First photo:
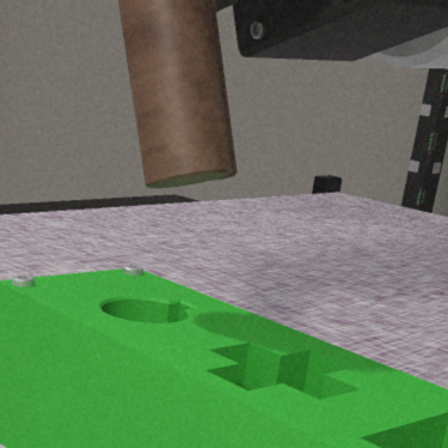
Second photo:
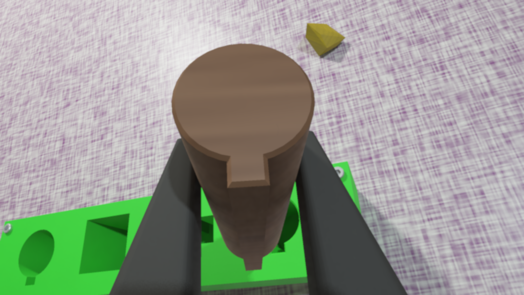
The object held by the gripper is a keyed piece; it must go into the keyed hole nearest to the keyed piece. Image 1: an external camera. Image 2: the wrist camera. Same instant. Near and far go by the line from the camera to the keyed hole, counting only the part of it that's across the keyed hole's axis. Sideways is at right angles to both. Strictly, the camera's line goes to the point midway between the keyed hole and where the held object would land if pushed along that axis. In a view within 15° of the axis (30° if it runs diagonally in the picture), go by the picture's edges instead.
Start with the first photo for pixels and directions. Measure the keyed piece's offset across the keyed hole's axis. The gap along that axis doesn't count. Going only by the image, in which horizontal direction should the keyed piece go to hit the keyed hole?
Leftward

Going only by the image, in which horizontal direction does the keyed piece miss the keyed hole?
Rightward

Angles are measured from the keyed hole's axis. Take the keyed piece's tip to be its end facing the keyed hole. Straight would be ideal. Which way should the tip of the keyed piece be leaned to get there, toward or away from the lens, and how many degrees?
Away from the lens, 14.2°

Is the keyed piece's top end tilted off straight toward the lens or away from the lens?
Away from the lens, 14.2 degrees.

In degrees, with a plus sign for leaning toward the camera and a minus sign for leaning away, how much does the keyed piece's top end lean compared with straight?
-14.2°

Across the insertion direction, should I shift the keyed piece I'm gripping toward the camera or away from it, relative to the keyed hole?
I should shift it toward the camera.

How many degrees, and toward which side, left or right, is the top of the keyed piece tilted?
14.5 degrees, left
